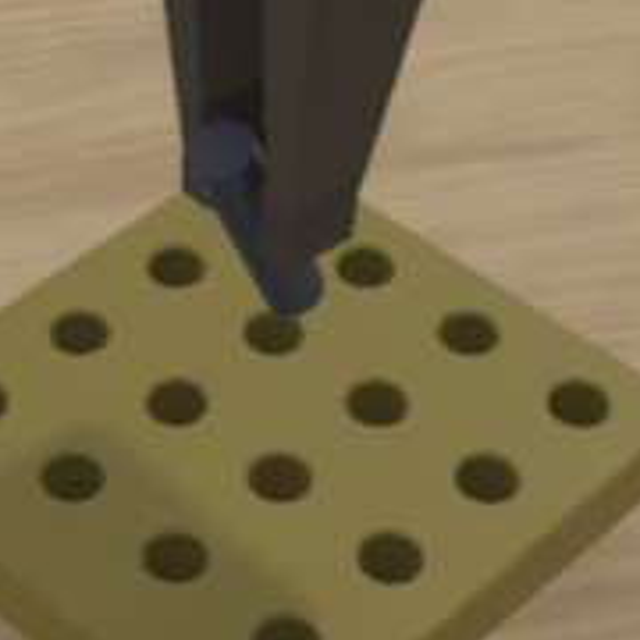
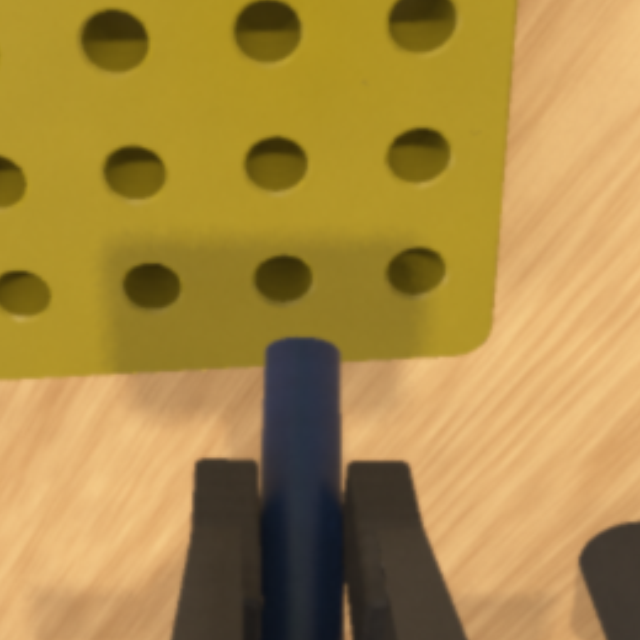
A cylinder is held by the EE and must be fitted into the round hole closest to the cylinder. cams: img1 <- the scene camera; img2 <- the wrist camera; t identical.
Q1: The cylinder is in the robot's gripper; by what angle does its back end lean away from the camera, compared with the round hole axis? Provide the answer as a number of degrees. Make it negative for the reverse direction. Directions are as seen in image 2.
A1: 23
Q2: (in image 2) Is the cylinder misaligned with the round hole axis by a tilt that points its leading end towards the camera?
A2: yes
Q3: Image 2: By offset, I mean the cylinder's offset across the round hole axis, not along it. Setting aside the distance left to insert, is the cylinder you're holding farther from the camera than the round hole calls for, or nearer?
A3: Farther
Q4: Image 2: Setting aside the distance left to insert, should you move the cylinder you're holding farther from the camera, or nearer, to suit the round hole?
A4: Nearer
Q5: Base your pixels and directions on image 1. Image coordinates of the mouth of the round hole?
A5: (280, 476)
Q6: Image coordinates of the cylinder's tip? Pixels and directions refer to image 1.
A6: (294, 289)
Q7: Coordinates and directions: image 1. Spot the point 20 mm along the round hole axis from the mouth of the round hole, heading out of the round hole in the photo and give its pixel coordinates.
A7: (285, 394)
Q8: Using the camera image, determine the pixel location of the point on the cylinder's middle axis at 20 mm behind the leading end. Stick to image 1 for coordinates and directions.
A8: (256, 217)
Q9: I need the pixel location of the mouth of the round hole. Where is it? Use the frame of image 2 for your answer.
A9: (276, 166)
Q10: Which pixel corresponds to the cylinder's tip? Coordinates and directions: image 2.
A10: (302, 353)
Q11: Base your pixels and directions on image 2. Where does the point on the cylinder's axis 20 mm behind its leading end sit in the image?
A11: (300, 513)
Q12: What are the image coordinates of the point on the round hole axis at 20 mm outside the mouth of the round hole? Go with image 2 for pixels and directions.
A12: (280, 231)
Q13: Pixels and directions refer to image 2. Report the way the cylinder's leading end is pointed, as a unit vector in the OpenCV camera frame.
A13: [0.05, -0.78, 0.62]
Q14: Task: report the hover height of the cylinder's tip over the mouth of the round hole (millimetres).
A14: 46
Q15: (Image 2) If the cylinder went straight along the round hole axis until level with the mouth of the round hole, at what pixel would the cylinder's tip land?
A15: (287, 174)
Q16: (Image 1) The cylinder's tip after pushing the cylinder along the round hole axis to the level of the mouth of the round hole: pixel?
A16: (281, 487)
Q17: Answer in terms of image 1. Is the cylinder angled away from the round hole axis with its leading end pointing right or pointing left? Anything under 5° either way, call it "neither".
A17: right
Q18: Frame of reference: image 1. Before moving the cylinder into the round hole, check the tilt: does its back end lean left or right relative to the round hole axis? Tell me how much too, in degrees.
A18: 18° left
